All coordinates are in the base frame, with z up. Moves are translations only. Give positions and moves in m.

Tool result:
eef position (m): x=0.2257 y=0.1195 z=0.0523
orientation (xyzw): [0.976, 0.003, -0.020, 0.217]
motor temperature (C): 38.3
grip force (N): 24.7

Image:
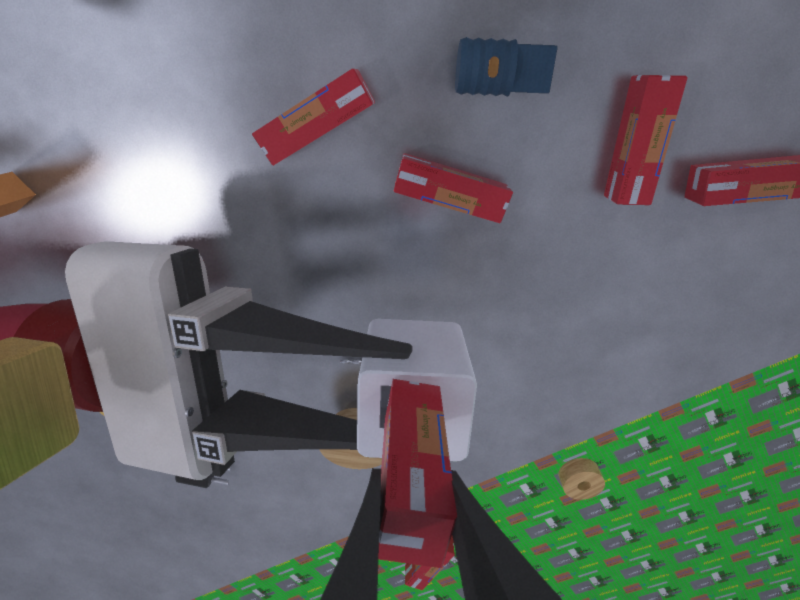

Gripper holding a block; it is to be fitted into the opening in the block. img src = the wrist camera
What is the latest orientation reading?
[0.976, 0.003, -0.020, 0.217]
